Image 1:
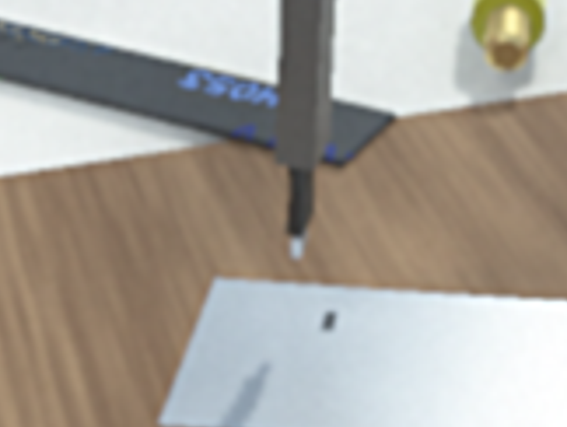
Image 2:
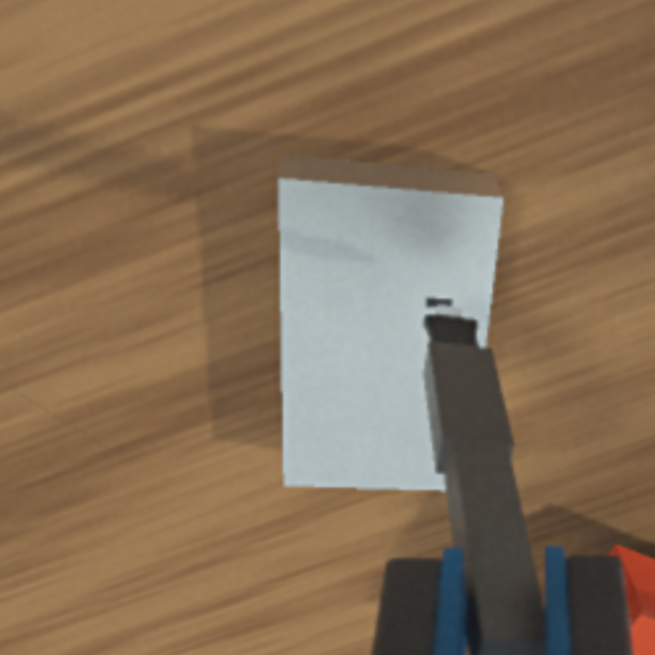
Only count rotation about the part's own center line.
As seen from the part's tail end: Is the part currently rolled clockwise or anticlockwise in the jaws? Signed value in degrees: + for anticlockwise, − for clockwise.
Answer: -12

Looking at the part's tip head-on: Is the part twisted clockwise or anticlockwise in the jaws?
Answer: anticlockwise
